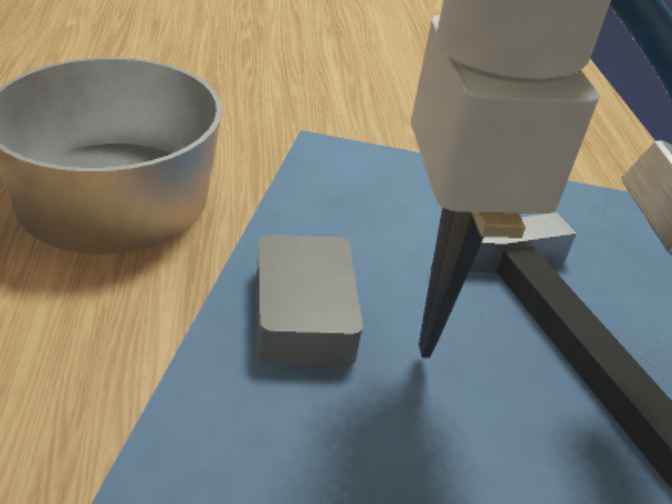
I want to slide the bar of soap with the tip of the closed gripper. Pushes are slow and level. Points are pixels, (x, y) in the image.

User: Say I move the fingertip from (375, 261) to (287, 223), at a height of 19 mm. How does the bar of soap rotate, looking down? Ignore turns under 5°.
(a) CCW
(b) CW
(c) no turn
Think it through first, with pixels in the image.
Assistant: In the image, it goes mostly left.
The center of mass is at (305, 297). Projected to the push's height, it's at (306, 287).
The push's line passes above the center of mass.
Pushing left, above the center of mass, turns it counterclockwise.
Answer: a
